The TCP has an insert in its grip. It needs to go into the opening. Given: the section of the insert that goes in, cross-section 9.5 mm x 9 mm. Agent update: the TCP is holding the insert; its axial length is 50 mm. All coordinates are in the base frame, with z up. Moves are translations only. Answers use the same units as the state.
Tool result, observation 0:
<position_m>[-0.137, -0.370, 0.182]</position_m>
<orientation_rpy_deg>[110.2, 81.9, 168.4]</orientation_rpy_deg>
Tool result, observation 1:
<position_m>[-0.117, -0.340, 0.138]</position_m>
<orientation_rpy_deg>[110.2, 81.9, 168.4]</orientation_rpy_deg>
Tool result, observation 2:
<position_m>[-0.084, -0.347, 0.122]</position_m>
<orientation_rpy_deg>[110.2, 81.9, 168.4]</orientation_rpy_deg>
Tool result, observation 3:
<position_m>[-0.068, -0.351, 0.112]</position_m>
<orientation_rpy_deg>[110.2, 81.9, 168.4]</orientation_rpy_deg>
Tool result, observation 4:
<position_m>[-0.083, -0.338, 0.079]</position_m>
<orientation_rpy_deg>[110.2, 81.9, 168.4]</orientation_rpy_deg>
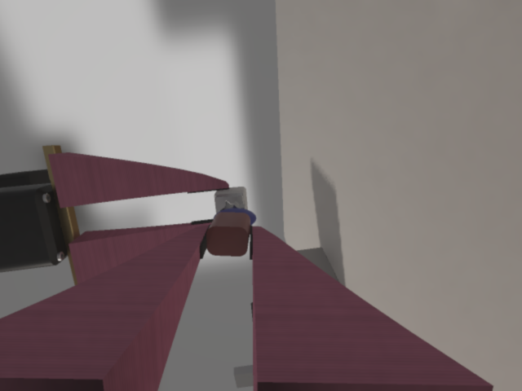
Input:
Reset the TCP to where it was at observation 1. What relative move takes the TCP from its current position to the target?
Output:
[-0.034, -0.002, 0.059]
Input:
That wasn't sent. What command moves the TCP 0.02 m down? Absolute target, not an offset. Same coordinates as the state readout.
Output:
[-0.083, -0.338, 0.059]
